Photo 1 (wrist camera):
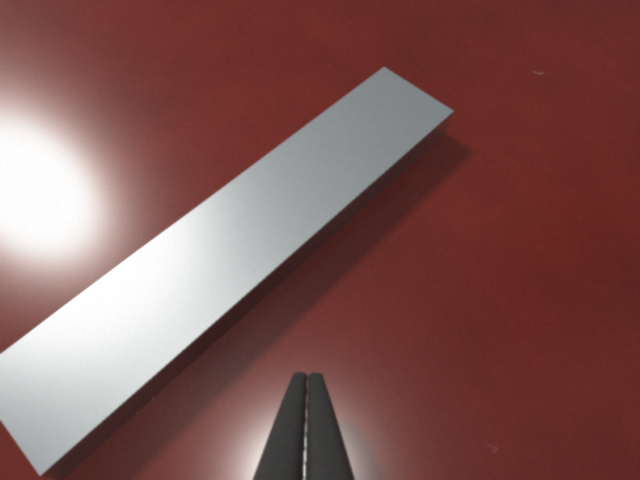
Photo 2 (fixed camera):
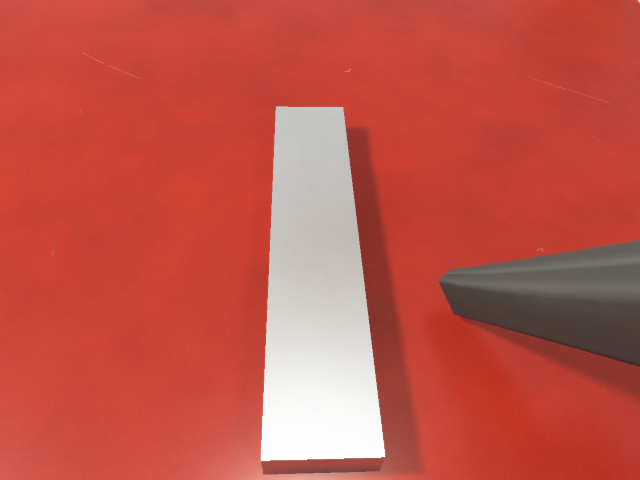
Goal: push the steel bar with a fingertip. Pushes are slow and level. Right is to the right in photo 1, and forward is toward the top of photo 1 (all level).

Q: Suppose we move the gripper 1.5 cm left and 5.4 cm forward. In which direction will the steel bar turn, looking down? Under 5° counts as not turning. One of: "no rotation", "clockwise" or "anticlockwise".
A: no rotation

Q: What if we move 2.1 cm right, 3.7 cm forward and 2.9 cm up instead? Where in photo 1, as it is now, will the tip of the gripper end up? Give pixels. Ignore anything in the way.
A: [394, 215]
